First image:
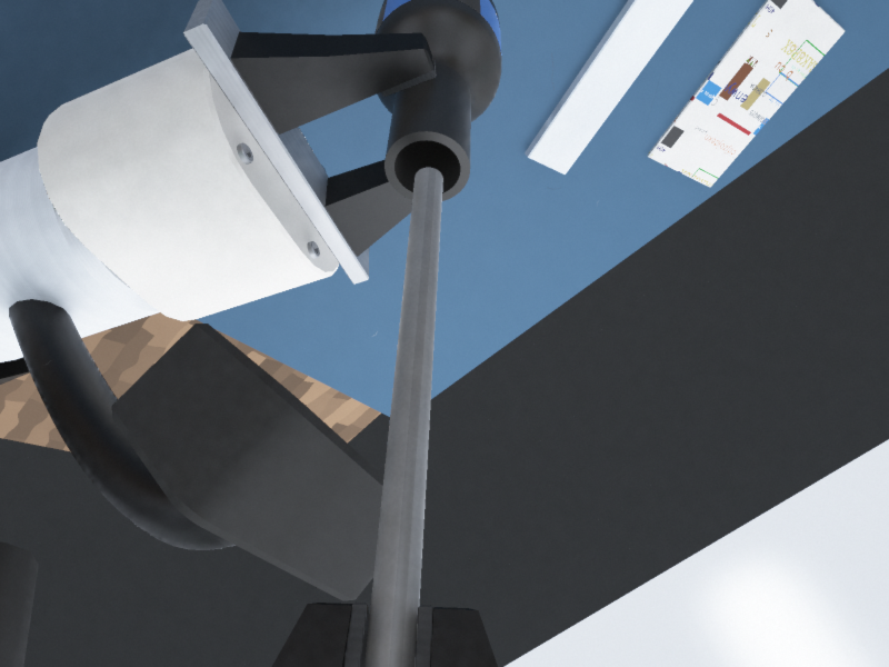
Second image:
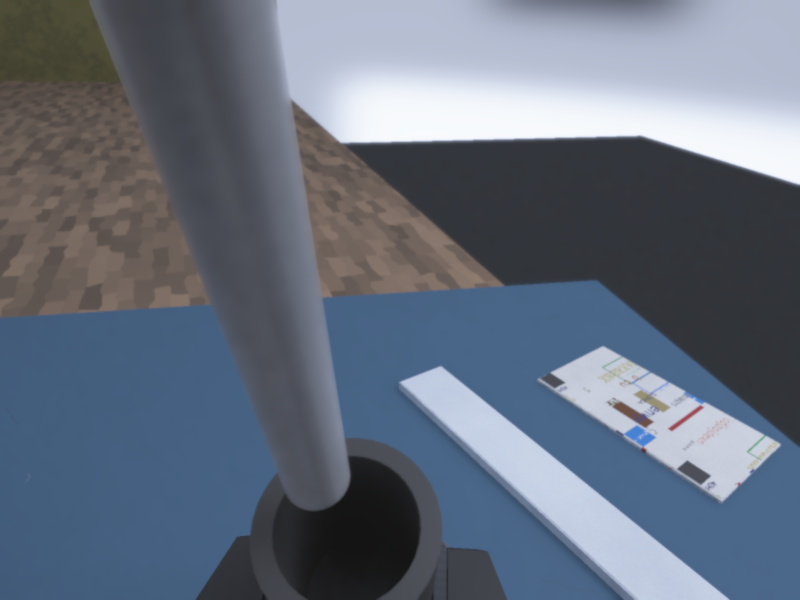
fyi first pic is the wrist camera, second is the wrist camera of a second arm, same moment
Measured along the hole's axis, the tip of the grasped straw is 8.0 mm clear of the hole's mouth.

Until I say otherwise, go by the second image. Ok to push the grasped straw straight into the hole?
Yes. It's lined up and straight, so slide it straight in.
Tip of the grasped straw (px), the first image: [428, 179]
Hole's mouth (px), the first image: [427, 169]
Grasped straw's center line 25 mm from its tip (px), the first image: [422, 254]
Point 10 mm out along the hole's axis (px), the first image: [425, 195]
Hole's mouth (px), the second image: [346, 525]
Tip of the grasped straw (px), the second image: [316, 477]
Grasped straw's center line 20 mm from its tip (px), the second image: [286, 364]
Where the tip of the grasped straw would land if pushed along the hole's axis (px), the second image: [325, 507]
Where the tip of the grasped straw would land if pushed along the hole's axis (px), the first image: [430, 158]
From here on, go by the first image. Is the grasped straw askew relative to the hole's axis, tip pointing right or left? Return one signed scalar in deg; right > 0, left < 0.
0
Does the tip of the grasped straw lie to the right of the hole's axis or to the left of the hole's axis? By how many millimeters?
0.6 mm right
